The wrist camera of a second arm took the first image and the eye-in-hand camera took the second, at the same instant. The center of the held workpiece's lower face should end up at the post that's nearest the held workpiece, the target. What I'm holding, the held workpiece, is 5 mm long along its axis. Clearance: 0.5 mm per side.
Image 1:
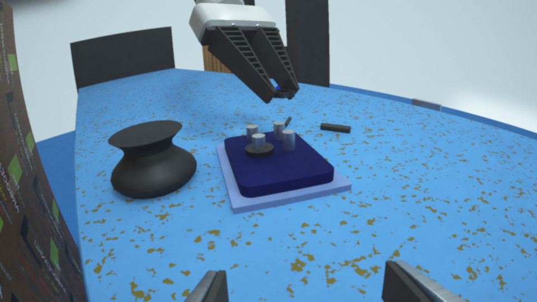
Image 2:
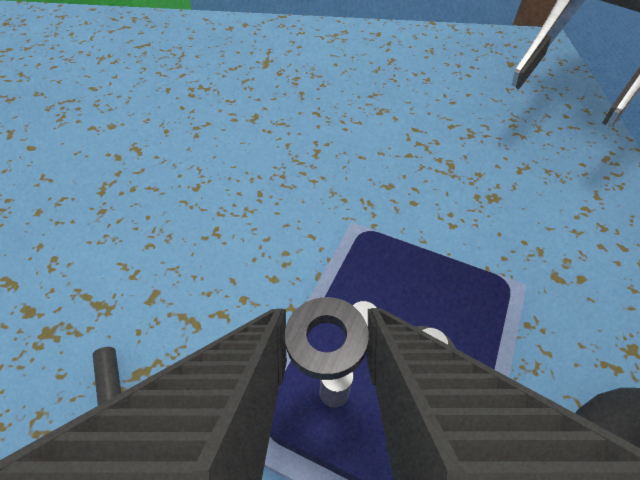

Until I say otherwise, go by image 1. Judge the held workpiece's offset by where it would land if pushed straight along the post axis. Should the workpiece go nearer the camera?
Yes

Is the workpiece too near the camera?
No

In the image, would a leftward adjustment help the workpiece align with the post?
Yes

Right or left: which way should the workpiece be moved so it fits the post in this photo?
left
